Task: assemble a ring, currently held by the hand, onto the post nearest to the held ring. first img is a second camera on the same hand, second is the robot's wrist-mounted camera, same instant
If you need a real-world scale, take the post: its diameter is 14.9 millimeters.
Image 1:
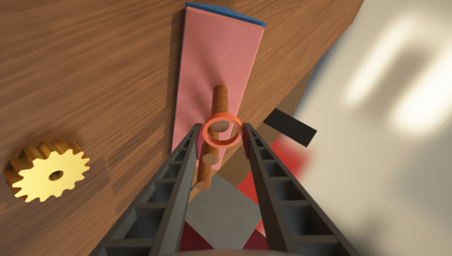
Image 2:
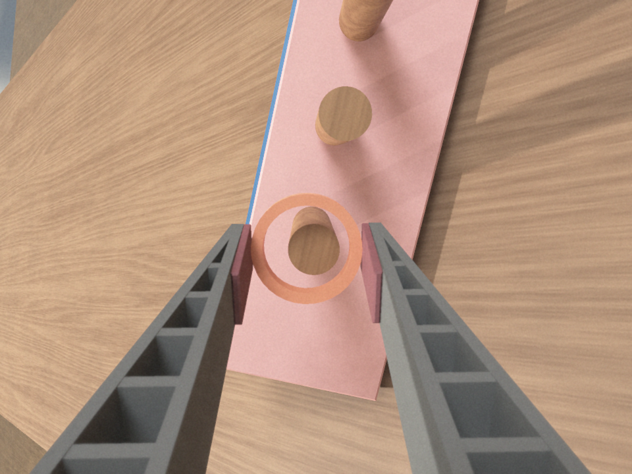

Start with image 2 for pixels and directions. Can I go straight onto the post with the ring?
Yes. It's lined up and straight, so guide it straight on.
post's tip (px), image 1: (219, 125)
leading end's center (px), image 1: (222, 128)
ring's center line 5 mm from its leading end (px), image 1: (222, 132)
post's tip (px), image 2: (313, 249)
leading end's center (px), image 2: (306, 246)
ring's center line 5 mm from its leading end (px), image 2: (306, 249)
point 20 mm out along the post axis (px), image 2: (314, 262)
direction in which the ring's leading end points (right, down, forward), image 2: [-0.02, -0.14, 0.99]
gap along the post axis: 2.6 mm
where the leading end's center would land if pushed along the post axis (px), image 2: (306, 244)
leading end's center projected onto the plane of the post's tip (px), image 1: (222, 126)
